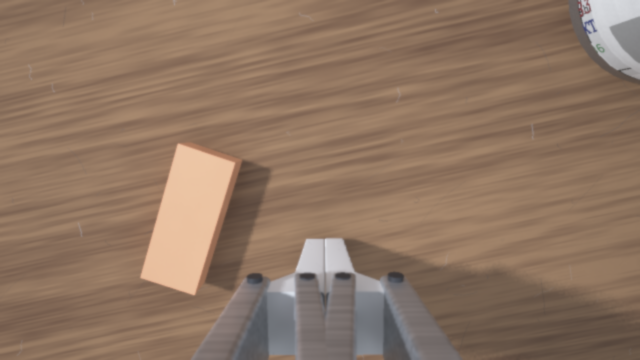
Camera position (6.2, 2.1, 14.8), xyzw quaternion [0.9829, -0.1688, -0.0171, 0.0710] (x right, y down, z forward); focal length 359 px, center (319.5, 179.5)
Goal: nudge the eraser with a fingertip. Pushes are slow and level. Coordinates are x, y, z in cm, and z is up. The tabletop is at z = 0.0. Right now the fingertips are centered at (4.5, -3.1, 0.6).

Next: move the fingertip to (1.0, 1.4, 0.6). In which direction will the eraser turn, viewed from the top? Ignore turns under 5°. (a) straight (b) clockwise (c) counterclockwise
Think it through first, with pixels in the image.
The push goes from (324, 261) to (206, 188).
In the image, it goes mostly left.
The center of mass is at (192, 217).
The push's line passes above the center of mass.
Pushing left, above the center of mass, turns it counterclockwise.
Answer: c

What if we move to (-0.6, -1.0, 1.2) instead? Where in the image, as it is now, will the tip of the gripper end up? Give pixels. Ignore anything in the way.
(185, 259)
